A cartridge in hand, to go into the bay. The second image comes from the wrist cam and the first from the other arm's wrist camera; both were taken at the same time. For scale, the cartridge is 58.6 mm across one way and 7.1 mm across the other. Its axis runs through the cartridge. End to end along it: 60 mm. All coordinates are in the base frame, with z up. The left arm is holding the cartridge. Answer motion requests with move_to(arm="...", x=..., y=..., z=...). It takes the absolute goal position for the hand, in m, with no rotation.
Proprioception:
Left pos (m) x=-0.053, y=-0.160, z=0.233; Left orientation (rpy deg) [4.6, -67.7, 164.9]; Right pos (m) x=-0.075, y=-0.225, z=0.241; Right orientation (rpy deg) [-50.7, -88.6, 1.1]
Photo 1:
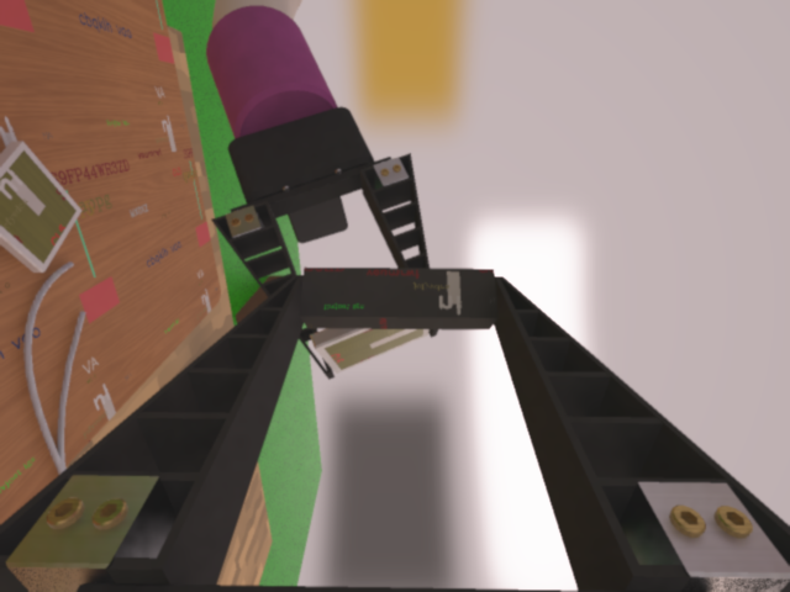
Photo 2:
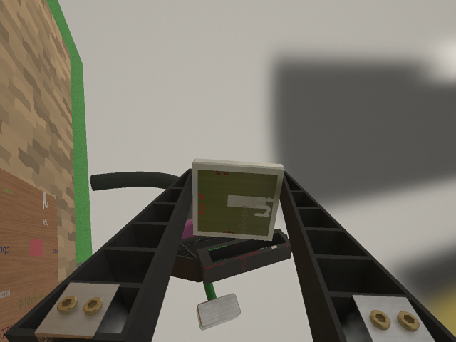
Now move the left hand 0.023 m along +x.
move_to(arm="left", x=-0.030, y=-0.160, z=0.233)
